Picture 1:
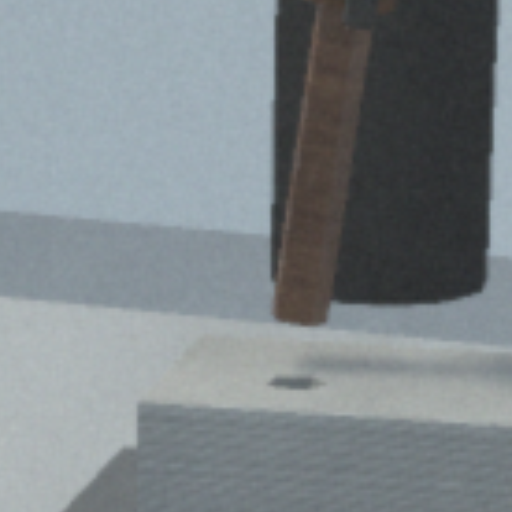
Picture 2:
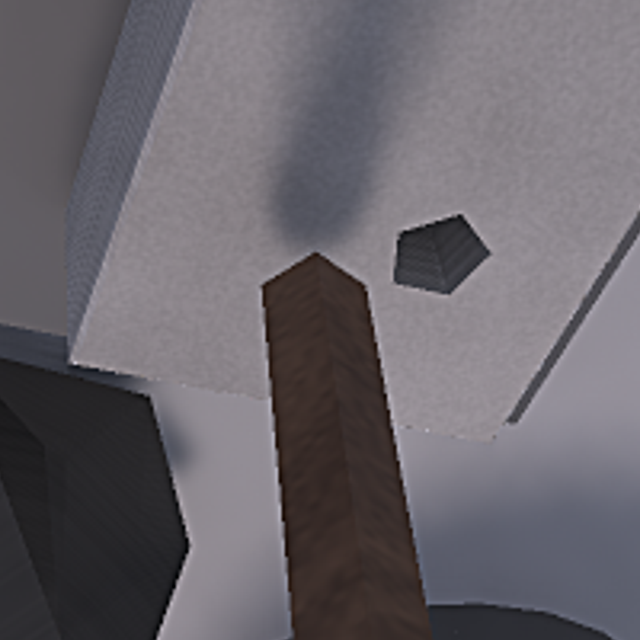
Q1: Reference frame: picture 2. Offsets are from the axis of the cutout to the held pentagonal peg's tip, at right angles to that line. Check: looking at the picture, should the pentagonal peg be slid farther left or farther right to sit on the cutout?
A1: Farther right
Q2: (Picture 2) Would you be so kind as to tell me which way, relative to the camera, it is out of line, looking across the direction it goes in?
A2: Toward the camera
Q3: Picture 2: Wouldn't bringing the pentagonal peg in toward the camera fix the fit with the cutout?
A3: No
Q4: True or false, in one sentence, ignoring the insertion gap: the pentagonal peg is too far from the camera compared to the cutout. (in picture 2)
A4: False, it is not too far from the camera.
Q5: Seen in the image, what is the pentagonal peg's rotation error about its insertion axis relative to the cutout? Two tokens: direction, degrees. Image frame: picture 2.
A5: anticlockwise 17
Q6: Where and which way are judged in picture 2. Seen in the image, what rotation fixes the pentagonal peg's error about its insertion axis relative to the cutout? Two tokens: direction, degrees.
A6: clockwise 17
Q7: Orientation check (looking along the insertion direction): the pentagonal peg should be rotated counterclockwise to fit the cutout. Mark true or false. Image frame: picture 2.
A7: False
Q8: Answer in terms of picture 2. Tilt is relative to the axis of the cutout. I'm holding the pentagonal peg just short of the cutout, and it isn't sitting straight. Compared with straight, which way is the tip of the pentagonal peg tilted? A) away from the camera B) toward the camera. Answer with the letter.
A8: A
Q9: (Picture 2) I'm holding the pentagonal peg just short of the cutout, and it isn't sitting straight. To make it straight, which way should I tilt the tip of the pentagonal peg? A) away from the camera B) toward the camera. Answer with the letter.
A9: B
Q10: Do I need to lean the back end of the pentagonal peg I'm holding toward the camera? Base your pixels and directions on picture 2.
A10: No.
